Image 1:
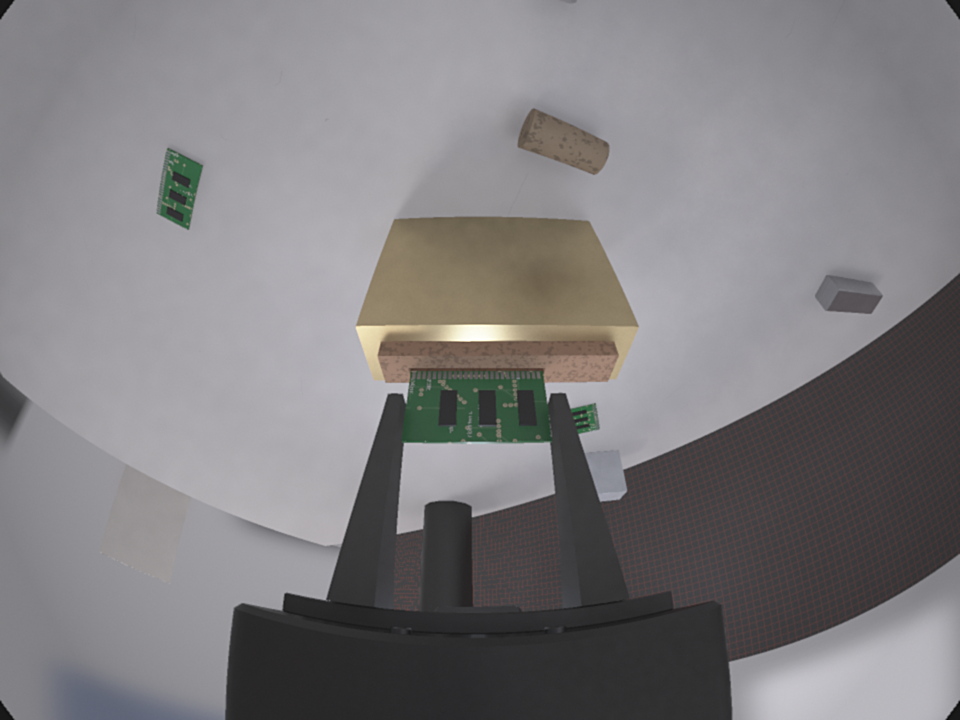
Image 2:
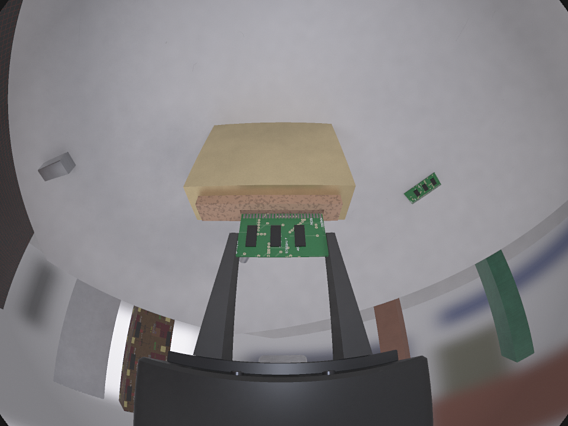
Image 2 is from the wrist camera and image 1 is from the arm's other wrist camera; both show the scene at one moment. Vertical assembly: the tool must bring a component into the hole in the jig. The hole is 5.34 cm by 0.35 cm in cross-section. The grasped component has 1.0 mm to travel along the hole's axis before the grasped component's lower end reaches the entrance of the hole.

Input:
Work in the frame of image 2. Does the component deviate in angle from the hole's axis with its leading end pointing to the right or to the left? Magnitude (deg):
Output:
0 degrees
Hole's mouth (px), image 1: (476, 371)
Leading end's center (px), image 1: (476, 372)
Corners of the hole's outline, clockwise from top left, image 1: (408, 368), (545, 368), (543, 373), (410, 374)
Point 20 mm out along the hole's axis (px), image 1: (477, 414)
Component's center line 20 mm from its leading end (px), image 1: (476, 415)
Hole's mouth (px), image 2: (281, 212)
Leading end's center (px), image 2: (282, 214)
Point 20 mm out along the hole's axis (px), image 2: (282, 238)
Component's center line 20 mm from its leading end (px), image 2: (282, 240)
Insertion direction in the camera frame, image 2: [-0.01, -0.76, 0.65]
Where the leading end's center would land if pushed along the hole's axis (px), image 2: (282, 212)
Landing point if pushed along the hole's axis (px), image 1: (476, 369)
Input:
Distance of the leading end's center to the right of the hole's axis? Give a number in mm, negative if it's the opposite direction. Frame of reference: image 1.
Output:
0.0
